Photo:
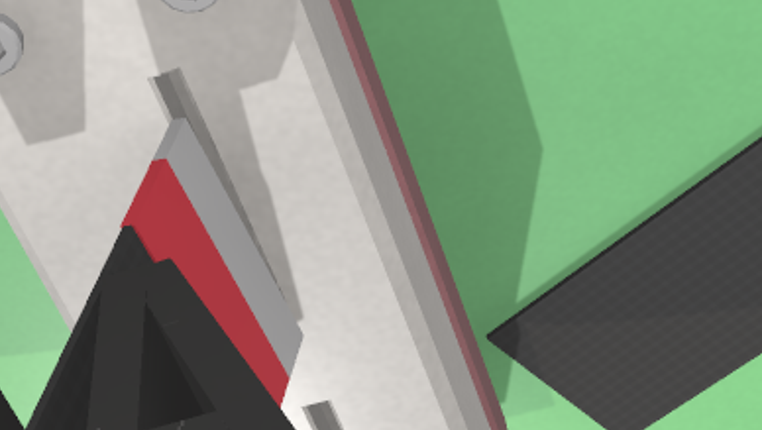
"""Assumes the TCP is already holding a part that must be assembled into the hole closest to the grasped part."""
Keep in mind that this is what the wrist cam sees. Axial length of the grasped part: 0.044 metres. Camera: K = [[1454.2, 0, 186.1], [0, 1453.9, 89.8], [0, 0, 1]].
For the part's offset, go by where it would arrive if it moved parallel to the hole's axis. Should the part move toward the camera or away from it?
toward
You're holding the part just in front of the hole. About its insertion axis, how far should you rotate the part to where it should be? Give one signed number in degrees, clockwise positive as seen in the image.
+4°
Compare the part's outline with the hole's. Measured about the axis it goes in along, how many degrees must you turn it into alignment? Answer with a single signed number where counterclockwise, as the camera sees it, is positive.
-4 degrees
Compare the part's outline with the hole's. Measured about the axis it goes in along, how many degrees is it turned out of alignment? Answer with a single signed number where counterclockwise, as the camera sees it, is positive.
+4 degrees
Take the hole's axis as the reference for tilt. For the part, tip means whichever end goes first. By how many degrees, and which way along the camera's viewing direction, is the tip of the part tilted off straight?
6° toward the camera
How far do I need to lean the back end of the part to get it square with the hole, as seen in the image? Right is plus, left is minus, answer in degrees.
16°
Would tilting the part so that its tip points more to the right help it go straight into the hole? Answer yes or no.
no
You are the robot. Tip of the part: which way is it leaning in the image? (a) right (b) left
a
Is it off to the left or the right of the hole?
right
